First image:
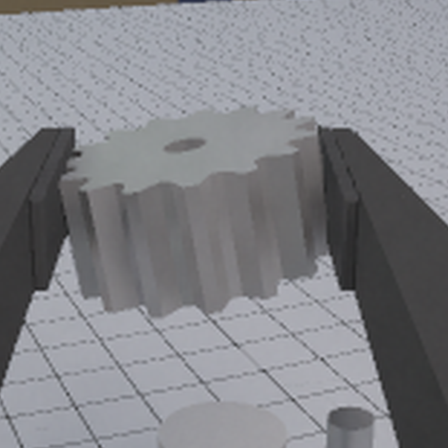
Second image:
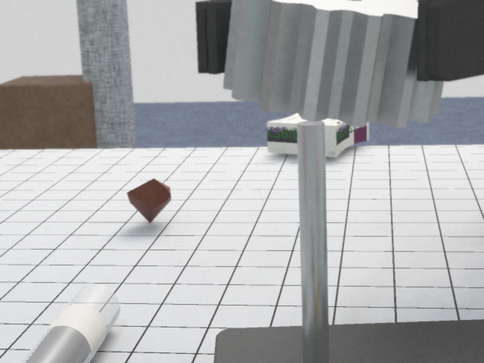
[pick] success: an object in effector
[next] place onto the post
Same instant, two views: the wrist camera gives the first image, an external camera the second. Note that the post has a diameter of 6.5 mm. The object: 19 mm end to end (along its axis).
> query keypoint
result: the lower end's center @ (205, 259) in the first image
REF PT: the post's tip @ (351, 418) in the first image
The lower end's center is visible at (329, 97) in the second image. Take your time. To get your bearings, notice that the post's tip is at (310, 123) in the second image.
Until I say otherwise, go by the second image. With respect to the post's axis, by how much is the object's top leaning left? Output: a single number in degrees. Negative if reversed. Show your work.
Lower end at (329, 97)
10 mm back along its center line: (337, 45)
If it were straight, that would be at (328, 44)
The difference has a component of 8.3 px right
At about 5.37 px/mm, that's 8.3 / 5.37 = 1.5 mm
Its top leans asin(1.5 / 10) = 9° that way, so its lower end points left
Final answer: -9
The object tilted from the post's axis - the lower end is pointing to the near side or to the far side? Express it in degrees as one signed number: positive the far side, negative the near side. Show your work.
If it were straight, the object would be seen about 81° from end-on
It's seen about 78° from end-on
Its top leans 81 - 78 = 3° to the near side, so its lower end points to the far side
Final answer: 3
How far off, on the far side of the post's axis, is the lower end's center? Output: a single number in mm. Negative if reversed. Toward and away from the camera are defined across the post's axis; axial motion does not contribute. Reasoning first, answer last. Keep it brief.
The second image: lower end at (329, 97), post at (310, 123)
The first image: lower end at (205, 259), post at (351, 418)
Let g be the gap along the axis, d the offset away from the second image's camera, and s the offset to the right in the second image
s ≈ 4.1 mm
In the second image it looks 4.7 mm out along the axis: 0.98 g + 0.18 d = 4.7
In the first image it looks -24.1 mm across the axis (right is positive): 0.58 d - 0.82 s = -24.1
Solving: g = 11.4 mm, d = -35.8 mm
Final answer: -35.8
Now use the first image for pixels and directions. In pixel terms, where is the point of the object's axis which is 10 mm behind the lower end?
(195, 200)
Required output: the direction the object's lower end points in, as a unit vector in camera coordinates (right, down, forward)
[0.17, 0.96, 0.23]
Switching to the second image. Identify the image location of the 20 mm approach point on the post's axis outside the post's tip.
(308, 35)
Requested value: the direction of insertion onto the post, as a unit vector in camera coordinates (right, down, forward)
[0.04, 0.97, 0.24]
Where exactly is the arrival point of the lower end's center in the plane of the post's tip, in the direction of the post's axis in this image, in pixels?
(330, 155)
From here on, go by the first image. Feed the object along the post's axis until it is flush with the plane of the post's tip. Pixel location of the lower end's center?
(206, 324)
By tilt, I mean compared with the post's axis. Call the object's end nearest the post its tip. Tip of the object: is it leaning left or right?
Right.
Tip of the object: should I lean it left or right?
Left.
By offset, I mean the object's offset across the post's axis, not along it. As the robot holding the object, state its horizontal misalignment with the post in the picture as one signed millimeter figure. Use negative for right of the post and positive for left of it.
+21.7 mm
